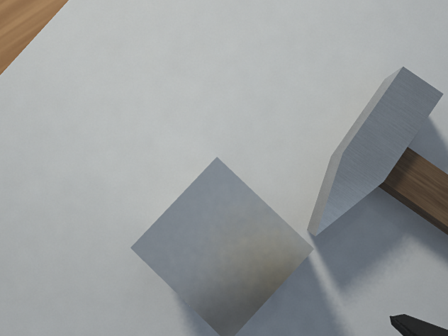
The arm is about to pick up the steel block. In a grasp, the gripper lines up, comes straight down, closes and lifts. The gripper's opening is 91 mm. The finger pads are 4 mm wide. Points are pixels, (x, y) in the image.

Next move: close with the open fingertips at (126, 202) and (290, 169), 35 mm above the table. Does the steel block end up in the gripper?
No
